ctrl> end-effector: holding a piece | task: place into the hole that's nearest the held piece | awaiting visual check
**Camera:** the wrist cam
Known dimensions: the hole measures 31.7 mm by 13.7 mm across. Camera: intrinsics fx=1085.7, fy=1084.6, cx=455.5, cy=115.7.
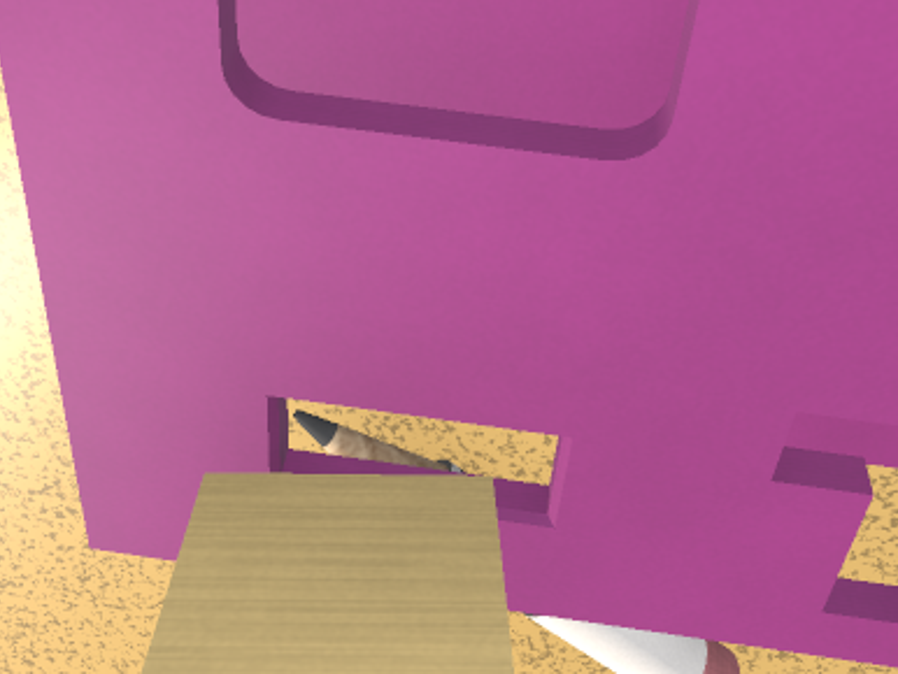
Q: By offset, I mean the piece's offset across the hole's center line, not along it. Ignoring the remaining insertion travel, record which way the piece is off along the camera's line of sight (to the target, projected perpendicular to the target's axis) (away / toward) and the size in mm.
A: Away, 4.6 mm

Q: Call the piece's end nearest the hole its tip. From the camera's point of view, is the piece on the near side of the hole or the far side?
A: The far side.

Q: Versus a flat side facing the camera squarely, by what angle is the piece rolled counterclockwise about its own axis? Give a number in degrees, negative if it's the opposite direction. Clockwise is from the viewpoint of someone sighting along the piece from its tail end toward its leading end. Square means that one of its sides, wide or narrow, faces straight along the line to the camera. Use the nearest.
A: 4

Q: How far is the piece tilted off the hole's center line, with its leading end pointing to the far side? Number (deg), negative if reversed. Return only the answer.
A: 18

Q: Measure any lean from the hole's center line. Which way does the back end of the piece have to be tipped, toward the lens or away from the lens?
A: Away from the lens

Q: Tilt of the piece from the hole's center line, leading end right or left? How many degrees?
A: 5 degrees left

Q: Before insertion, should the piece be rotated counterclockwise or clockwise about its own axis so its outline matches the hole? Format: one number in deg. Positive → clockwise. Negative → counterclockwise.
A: 3

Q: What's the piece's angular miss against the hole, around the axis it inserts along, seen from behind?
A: 3 degrees counterclockwise

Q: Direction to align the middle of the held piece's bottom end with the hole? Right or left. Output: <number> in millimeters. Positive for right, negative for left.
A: 5.9
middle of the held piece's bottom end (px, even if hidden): (349, 522)
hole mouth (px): (414, 463)
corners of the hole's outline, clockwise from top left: (276, 403), (562, 442), (547, 521), (278, 483)
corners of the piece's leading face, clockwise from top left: (212, 474), (485, 477), (480, 568), (214, 565)
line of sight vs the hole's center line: 51 degrees
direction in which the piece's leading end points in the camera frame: [-0.03, -0.28, 0.96]
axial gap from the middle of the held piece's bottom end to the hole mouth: 5.8 mm
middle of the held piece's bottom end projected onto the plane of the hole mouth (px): (358, 478)
